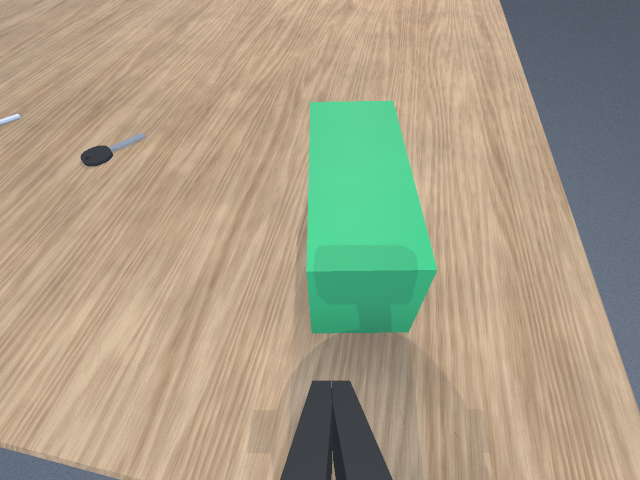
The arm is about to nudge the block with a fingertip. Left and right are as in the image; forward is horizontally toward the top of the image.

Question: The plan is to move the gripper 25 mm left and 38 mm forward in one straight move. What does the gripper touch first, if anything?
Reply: Nothing

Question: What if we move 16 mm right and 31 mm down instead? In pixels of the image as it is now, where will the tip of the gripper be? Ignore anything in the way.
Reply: [367, 422]

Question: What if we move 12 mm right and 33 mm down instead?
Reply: [357, 423]

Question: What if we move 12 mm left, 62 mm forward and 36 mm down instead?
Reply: [306, 302]

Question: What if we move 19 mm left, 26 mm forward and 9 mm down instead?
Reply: [286, 346]

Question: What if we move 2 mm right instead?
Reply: [336, 405]

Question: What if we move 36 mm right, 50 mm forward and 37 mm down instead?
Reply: [395, 321]
